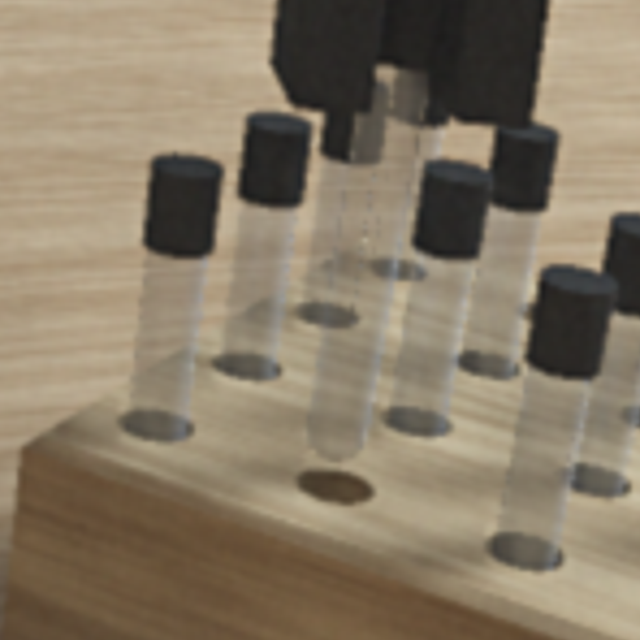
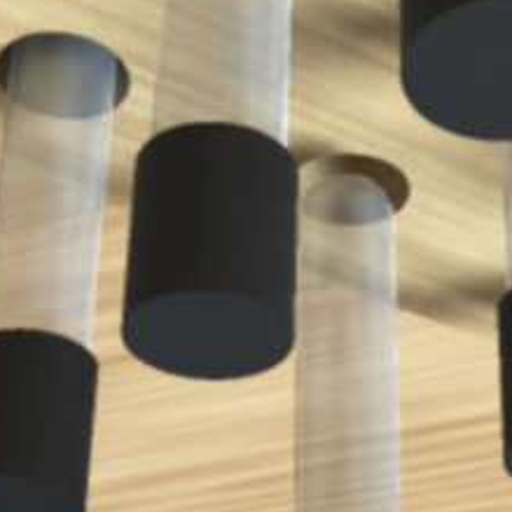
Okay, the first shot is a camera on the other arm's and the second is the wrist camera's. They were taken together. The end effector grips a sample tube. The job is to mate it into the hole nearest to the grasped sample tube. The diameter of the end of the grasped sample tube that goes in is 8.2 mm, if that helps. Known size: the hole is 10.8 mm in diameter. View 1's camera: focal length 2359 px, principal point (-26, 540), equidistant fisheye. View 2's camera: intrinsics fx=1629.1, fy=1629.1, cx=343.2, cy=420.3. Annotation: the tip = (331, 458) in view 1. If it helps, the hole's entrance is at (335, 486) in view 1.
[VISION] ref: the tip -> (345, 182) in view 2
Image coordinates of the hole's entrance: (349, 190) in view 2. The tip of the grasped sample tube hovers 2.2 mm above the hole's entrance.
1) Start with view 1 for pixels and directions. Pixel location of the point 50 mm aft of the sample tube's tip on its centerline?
(391, 104)
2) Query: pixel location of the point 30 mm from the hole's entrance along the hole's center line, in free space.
(368, 275)
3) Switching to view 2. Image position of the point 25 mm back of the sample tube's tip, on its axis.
(346, 449)
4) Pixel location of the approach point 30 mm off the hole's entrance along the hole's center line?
(346, 500)
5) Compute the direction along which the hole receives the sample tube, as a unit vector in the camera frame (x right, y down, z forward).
[0.01, -0.88, 0.47]
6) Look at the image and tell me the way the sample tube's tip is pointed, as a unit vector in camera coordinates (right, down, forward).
[0.00, -0.90, 0.44]
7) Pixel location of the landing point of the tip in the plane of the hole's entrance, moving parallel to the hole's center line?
(345, 162)
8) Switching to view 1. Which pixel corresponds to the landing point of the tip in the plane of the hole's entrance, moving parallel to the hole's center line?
(329, 472)
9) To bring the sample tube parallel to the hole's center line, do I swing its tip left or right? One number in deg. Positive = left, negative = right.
-0.9
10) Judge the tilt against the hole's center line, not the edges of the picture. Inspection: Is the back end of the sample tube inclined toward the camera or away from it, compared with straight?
The back end is inclined 1.8° toward the camera.
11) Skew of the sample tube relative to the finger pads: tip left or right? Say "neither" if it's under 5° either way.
neither
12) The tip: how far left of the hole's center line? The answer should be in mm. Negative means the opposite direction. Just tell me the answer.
1.1
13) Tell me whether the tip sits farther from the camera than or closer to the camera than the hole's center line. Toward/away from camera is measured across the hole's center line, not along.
farther
